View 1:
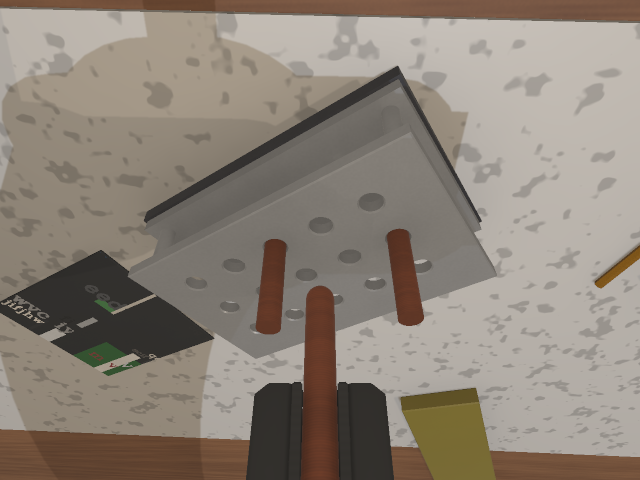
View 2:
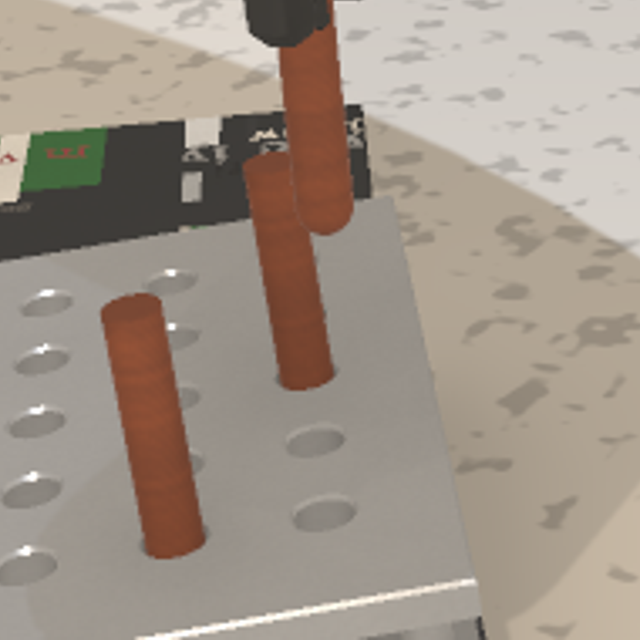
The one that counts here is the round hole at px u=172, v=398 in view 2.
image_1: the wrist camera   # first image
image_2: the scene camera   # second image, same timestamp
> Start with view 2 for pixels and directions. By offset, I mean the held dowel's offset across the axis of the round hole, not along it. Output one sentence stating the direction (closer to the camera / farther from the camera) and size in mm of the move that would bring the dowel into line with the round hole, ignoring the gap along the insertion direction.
Move it 19 mm farther from the camera.
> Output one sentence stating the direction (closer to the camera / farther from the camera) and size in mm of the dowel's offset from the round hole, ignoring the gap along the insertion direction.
The dowel is 19 mm closer to the camera.
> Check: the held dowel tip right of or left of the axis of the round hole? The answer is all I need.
Right
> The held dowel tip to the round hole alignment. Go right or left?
Left
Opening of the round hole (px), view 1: x=306, y=275
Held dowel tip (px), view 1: x=320, y=289
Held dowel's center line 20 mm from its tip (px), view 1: x=320, y=370
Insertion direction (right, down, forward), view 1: [0.00, -0.73, 0.68]
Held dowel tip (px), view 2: x=327, y=232
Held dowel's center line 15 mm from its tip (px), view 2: x=313, y=99
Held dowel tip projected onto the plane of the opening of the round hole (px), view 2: x=362, y=445
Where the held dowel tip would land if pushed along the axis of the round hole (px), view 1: x=320, y=210
